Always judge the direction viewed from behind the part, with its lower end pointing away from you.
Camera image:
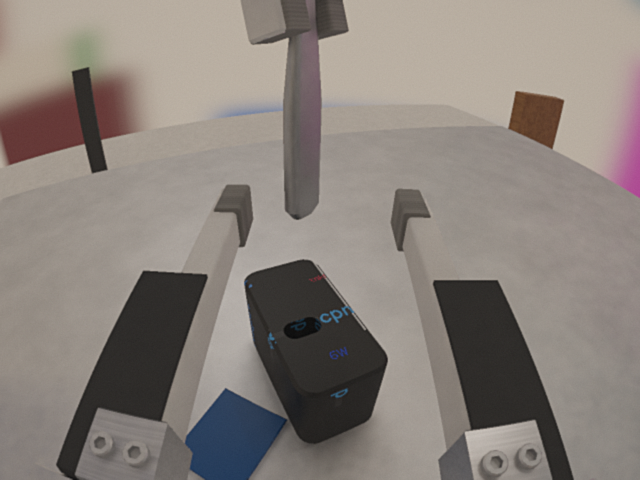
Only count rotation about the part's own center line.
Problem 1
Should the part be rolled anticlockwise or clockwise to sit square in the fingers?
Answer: Anticlockwise

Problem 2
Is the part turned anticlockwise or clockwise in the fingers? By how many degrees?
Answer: Clockwise, 5.2 deg

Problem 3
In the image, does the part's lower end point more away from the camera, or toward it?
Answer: Away
